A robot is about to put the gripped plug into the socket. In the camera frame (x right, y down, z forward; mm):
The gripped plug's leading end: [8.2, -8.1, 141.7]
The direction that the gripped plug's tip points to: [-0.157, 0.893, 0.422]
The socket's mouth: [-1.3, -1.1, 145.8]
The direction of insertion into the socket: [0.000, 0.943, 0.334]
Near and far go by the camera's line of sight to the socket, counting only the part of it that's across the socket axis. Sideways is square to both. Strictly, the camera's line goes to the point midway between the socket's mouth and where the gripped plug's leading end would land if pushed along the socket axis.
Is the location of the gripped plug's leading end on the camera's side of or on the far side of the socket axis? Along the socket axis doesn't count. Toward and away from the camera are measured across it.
camera's side
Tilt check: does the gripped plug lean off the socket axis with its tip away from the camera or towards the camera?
away
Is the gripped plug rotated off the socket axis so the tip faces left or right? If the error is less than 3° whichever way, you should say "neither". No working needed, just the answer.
left
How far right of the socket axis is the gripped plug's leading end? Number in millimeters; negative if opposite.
10
